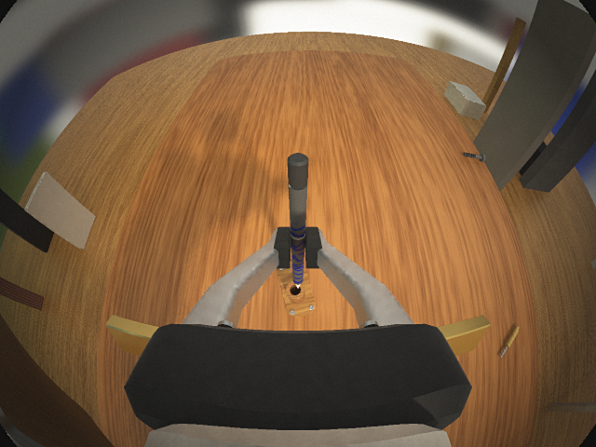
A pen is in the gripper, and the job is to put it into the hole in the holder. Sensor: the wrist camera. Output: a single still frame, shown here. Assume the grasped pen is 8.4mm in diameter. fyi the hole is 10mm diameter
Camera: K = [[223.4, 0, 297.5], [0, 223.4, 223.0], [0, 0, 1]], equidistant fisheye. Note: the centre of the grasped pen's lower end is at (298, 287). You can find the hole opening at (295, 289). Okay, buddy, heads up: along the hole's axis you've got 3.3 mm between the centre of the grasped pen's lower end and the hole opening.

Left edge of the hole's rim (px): (289, 289)
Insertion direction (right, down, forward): [0.03, 0.48, 0.88]
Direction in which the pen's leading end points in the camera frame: [0.00, 0.60, 0.80]
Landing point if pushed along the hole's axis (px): (298, 288)
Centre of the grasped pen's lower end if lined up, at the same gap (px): (294, 288)
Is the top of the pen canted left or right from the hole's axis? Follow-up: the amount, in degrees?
1.9 degrees right
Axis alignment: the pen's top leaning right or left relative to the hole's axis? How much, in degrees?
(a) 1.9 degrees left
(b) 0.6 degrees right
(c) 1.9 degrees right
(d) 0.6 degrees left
c
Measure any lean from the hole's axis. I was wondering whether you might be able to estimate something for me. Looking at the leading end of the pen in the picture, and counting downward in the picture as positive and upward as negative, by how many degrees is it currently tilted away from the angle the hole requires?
+8.4°
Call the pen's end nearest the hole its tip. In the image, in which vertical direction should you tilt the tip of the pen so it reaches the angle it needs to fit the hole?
Up
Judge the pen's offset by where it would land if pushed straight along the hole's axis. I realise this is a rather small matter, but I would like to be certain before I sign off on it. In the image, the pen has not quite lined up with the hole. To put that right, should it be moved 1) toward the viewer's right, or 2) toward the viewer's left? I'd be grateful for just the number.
2
